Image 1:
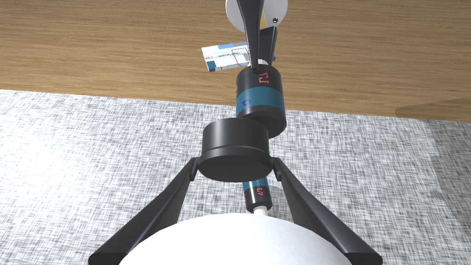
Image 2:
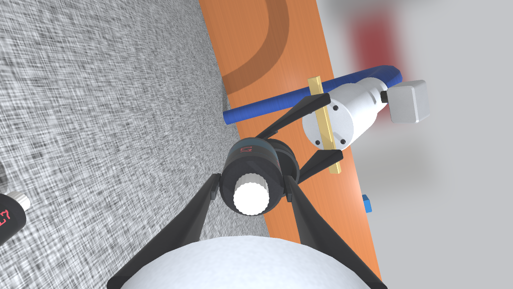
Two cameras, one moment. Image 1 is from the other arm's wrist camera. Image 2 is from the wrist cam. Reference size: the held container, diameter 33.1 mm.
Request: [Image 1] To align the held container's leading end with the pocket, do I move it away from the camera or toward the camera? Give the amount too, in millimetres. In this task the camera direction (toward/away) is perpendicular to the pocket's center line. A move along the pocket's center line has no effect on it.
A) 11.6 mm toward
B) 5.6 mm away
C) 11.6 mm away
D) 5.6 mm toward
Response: A

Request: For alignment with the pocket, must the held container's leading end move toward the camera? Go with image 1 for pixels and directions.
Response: Yes

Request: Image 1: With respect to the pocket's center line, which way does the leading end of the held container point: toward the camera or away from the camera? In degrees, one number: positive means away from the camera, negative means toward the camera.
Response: -4
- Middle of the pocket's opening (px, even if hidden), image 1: (235, 134)
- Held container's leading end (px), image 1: (261, 128)
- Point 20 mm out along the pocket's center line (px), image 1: (235, 106)
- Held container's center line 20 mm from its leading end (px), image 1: (259, 104)
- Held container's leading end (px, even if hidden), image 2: (252, 161)
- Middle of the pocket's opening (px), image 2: (272, 174)
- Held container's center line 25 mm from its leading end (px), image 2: (252, 174)
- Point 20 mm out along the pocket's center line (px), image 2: (276, 185)
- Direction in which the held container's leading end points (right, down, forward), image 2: [0.00, -0.26, 0.97]
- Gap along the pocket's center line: 9.3 mm
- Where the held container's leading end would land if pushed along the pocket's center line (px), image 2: (251, 156)
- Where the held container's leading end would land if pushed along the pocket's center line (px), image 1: (261, 141)
